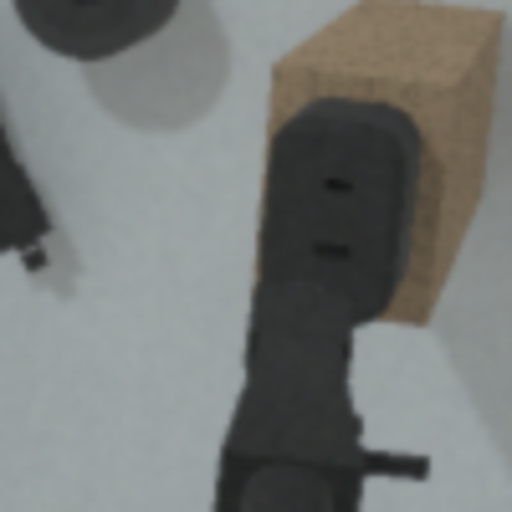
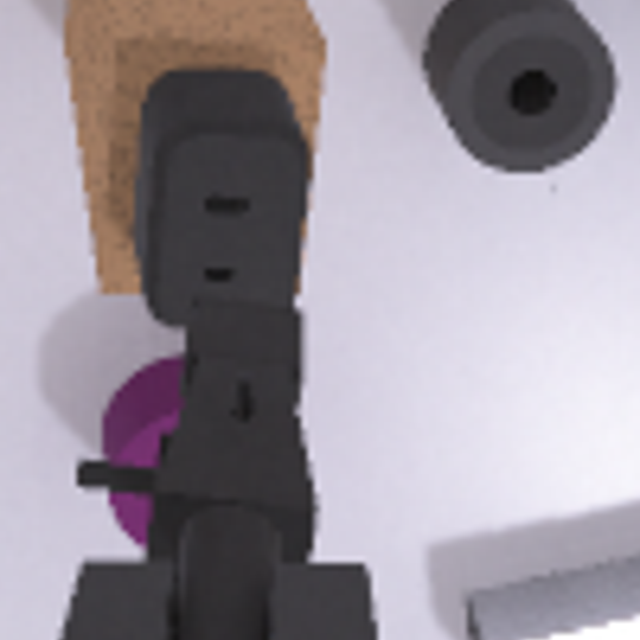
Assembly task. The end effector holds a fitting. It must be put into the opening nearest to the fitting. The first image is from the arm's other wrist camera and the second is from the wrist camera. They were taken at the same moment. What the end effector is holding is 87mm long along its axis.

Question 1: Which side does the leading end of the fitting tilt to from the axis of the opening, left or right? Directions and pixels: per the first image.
left
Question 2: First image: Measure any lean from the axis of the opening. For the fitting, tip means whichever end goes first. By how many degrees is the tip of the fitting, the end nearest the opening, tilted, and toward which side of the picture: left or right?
9° to the left
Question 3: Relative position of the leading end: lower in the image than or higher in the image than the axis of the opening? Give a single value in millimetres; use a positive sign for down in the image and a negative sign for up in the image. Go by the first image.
-1.1
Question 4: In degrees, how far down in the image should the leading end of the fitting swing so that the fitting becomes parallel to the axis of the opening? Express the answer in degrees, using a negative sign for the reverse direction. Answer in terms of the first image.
6
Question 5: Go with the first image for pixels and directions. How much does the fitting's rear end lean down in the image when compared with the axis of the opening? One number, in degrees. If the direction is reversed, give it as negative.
6
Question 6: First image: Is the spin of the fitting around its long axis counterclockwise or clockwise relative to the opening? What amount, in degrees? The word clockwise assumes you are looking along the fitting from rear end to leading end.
Unclear from this view: probably between 14° clockwise and 19° counterclockwise. A closer look or another angle would help.
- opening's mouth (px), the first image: [331, 252]
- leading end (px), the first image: [303, 289]
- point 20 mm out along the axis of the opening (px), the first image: [304, 289]
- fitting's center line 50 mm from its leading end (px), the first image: [289, 471]
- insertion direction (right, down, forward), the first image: [0.19, -0.16, 0.97]
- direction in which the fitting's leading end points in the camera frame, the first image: [0.03, -0.28, 0.96]
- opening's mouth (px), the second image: [225, 205]
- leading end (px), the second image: [247, 306]
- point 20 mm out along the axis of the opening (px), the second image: [247, 281]
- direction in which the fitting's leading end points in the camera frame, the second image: [0.03, -0.28, 0.96]
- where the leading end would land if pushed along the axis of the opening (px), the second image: [221, 213]
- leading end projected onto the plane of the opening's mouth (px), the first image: [335, 244]
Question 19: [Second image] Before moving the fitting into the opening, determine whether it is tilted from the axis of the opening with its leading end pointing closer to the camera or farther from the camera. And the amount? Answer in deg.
farther, 9°
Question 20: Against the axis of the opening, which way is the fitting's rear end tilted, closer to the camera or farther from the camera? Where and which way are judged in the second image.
closer
